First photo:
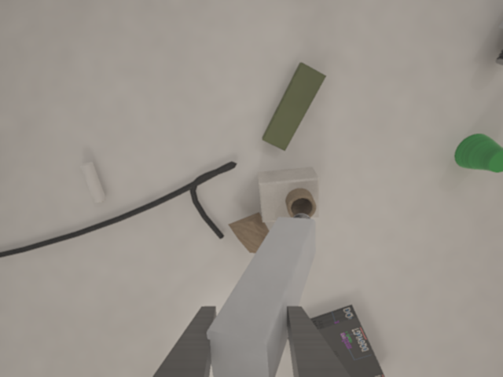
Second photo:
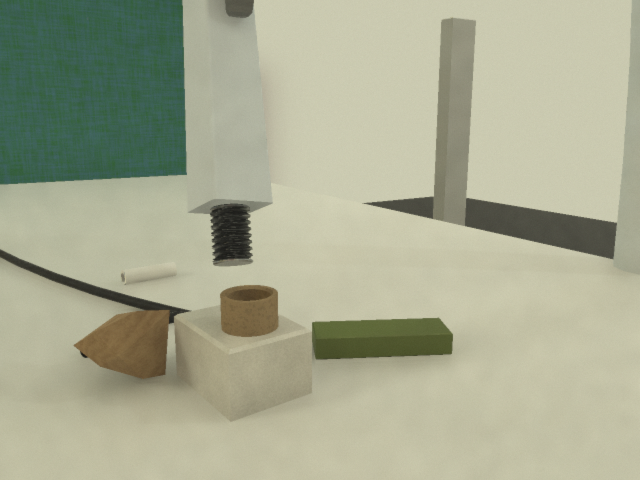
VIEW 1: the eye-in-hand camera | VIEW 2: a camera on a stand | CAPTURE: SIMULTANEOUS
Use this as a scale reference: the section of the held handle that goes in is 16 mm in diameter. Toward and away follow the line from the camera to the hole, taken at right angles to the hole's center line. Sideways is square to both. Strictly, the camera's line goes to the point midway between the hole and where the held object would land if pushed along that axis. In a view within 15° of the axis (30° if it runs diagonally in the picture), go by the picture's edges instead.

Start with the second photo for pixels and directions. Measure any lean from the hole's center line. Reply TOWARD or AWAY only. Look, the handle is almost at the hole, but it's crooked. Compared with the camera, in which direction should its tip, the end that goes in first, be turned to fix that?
AWAY

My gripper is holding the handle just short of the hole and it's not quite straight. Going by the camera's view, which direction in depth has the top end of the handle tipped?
Away from the camera

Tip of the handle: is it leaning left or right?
Right.

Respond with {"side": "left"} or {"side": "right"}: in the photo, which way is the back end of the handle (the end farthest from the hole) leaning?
{"side": "left"}

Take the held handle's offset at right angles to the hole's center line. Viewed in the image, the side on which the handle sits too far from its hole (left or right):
Left

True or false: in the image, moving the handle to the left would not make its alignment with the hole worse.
False

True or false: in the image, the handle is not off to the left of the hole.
False
